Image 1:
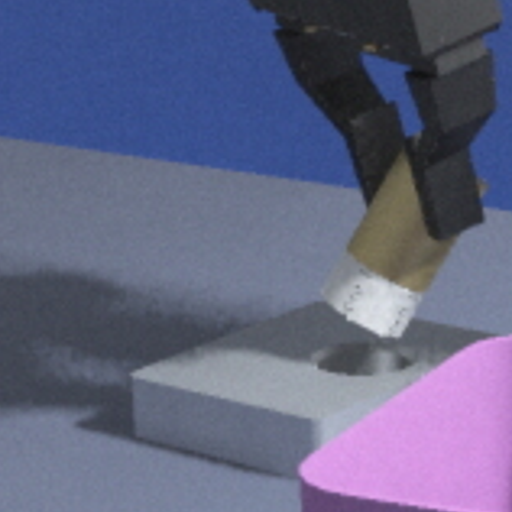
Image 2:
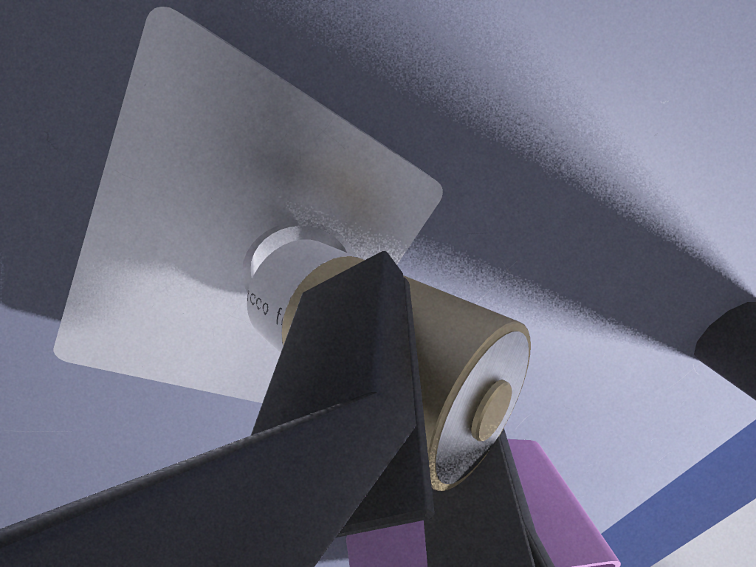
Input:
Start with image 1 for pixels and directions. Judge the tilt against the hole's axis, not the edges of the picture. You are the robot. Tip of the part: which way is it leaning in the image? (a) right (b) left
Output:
b
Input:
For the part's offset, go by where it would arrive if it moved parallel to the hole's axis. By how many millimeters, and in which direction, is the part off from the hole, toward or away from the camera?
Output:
2.5 mm away from the camera
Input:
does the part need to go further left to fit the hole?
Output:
no
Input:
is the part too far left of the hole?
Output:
yes
